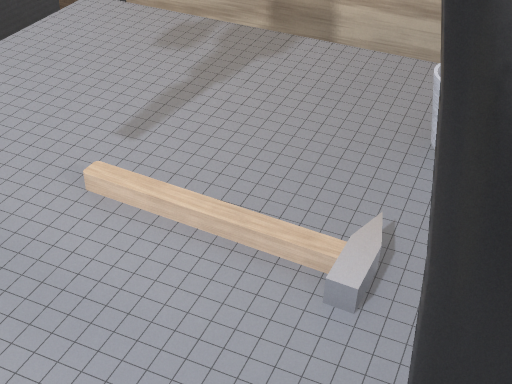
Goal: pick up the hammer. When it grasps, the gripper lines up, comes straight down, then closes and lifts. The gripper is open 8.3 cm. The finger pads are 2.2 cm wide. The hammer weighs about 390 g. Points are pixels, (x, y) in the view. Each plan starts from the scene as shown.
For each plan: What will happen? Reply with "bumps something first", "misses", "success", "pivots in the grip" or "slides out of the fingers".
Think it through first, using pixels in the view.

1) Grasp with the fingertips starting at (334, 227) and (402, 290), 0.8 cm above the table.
Way in: clear.
The fingers overlap it by 1.7 cm from their tips.
Width at the pads: 3.3 cm
Once gripped, the pads press on it about 10° from head-on.
Weight: about 390 g
Center of mass: (334, 256), 2.5 cm horizontally from the middle of where it's gripped
The pads can hold that.
Answer: success

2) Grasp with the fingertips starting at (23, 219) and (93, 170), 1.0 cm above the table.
Way in: a finger hits the hammer at (107, 163).
Answer: bumps something first

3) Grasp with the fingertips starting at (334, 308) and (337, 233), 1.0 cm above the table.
Way in: clear.
The fingers overlap it by 1.4 cm from their tips.
Width at the pads: 6.0 cm
Once gripped, the pads press on it about 15° from head-on.
Weight: about 390 g
Center of mass: (334, 256), 1.4 cm horizontally from the middle of where it's gripped
The pads can hold that.
Answer: success

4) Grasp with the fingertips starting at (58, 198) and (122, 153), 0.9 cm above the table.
Way in: clear.
The fingers overlap it by 0.9 cm from their tips.
Width at the pads: 2.1 cm
Once gripped, the pads press on it head-on.
Weight: about 390 g
Center of mass: (334, 256), 22.6 cm horizontally from the middle of where it's gripped
That's more twist than the pads can resist.
Answer: pivots in the grip

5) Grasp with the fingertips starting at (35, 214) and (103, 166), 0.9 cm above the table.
Way in: clear.
The fingers overlap it by 0.9 cm from their tips.
Width at the pads: 2.1 cm
Once gripped, the pads press on it about 5° from head-on.
Weight: about 390 g
Center of mass: (334, 256), 22.5 cm horizontally from the middle of where it's gripped
That's more twist than the pads can resist.
Answer: pivots in the grip
